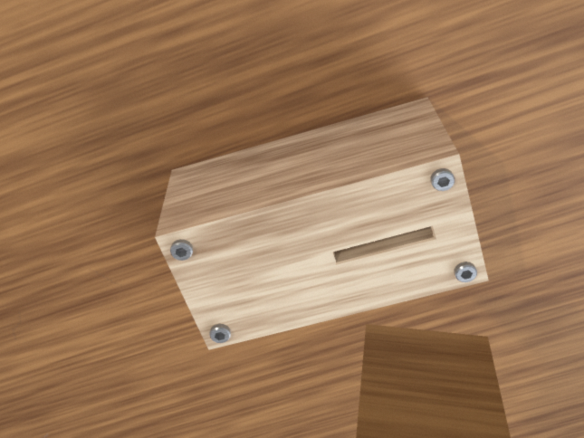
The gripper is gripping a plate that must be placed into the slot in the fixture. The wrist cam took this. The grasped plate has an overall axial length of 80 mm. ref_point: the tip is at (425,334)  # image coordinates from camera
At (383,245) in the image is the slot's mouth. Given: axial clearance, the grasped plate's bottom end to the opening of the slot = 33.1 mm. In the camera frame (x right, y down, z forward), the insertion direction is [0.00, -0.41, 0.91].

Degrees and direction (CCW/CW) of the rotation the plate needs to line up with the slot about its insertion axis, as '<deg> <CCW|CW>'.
16 CCW
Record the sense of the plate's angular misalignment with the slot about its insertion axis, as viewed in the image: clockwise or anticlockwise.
clockwise
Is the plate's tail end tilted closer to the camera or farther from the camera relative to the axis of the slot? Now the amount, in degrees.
14 deg closer
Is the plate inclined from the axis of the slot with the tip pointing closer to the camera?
no
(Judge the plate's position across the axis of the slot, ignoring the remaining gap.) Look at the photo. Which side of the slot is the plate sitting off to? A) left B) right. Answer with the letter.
B
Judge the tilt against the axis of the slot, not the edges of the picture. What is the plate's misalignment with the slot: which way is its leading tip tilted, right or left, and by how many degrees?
Right, 8 degrees
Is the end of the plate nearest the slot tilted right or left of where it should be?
right
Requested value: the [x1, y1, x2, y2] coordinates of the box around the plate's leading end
[365, 323, 487, 346]
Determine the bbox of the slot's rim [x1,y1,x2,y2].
[332, 227, 434, 263]
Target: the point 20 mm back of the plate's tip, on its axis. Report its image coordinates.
(429,395)
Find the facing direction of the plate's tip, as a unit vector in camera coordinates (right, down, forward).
[0.20, -0.21, 0.96]
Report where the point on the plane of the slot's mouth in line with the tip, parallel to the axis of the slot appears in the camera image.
(397,241)
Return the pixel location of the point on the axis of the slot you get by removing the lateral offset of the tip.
(408,340)
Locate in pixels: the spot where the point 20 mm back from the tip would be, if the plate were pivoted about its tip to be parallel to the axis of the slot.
(449,413)
